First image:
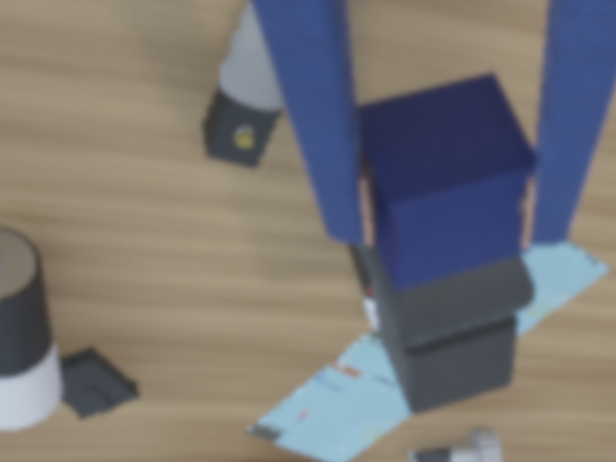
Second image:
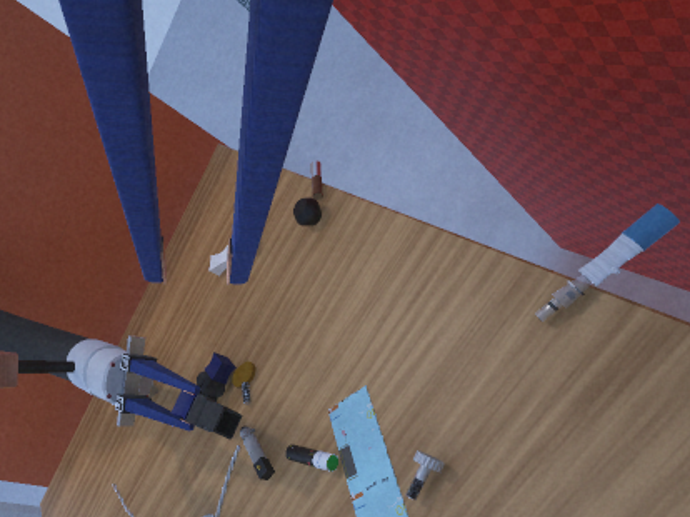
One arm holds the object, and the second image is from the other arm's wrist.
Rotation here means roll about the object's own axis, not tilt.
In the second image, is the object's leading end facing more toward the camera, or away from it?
Toward
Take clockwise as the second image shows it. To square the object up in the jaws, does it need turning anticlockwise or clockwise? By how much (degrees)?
20.2 degrees anticlockwise
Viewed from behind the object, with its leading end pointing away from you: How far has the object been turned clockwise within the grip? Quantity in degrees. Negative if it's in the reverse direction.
-20.2
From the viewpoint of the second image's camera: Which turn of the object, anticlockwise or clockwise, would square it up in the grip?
Anticlockwise
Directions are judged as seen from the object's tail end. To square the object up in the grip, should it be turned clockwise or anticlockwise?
Clockwise
